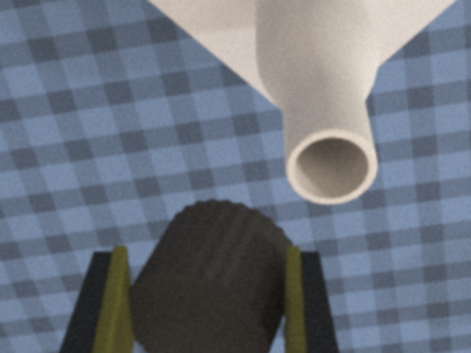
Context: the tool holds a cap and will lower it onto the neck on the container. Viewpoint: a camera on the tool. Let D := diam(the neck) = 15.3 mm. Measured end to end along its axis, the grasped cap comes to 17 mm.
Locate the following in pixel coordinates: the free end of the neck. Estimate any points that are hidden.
(331, 168)
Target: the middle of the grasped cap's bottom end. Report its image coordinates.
(232, 254)
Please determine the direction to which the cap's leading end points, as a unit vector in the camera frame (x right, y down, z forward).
[0.30, -0.57, 0.77]
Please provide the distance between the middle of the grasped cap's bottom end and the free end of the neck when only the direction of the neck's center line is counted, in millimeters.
15.8 mm
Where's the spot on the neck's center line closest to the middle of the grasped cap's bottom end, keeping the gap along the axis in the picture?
(339, 227)
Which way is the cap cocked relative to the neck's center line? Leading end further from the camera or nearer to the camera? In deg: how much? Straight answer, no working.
nearer, 0.7 degrees
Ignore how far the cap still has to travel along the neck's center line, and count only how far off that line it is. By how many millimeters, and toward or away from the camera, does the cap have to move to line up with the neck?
4.4 mm toward the camera.
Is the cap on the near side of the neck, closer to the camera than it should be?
No
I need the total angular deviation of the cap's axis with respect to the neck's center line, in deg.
17.3 degrees
